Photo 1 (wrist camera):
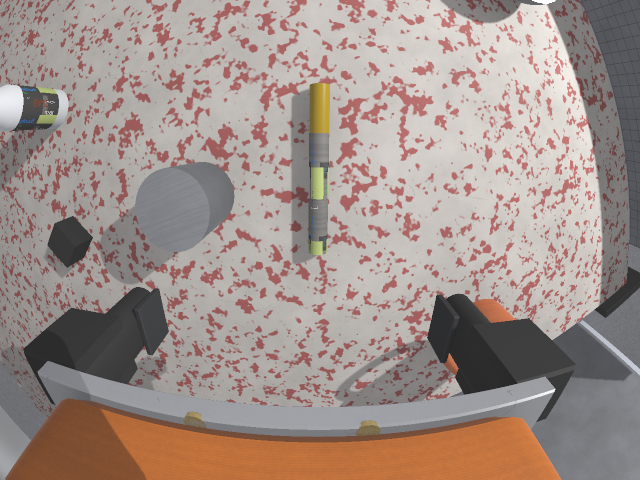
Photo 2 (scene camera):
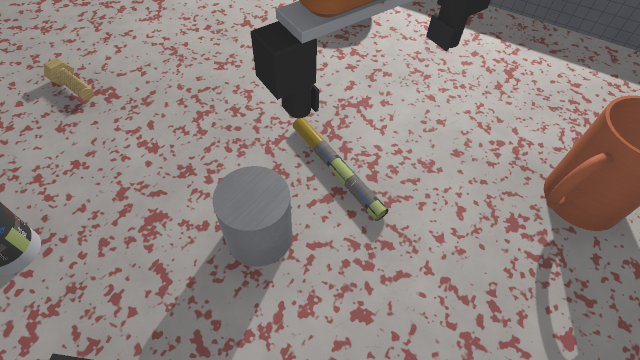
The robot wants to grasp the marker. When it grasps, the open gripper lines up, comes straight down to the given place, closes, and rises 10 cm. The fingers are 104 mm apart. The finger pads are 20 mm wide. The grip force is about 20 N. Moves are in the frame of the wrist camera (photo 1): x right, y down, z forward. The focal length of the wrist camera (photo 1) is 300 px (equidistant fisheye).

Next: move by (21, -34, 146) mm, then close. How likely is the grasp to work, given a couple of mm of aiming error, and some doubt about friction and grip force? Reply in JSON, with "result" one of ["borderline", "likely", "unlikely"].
{"result": "borderline"}

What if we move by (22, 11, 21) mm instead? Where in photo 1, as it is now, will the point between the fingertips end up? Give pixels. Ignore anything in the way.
(348, 331)

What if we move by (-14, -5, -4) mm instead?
(254, 306)
